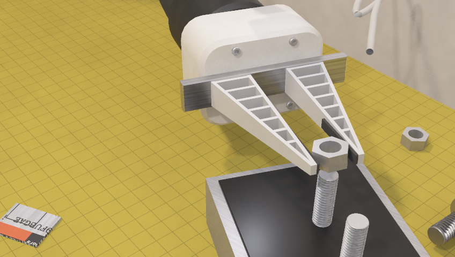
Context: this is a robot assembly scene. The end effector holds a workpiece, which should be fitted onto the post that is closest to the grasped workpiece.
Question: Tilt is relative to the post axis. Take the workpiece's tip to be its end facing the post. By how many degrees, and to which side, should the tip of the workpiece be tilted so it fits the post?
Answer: 6° to the left
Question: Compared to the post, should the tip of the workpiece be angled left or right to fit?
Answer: Left.
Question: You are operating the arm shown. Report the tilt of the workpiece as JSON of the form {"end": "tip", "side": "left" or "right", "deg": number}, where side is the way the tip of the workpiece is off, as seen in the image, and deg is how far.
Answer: {"end": "tip", "side": "right", "deg": 6}
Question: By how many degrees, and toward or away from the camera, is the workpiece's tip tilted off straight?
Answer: 4 degrees, toward the camera.
